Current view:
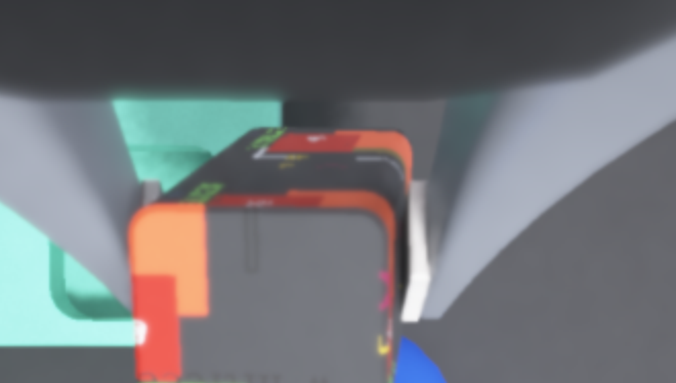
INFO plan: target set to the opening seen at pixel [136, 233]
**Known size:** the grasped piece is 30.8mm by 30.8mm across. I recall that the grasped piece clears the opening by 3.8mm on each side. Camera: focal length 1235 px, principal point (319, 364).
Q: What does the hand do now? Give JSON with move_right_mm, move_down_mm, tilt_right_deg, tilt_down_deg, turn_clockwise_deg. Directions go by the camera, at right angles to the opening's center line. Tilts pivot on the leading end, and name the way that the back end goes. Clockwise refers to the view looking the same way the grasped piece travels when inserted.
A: {"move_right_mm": -41.4, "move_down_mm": 2.5, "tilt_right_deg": 6, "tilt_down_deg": -13, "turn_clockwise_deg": 0}
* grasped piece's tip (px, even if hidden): (326, 213)
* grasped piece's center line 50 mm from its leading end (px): (291, 276)
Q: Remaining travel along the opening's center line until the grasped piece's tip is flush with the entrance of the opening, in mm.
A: Can't tell exactly from nearly end-on: probably 41 to 69 mm. A look from the side would settle it.
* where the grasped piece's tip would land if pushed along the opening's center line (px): (325, 221)
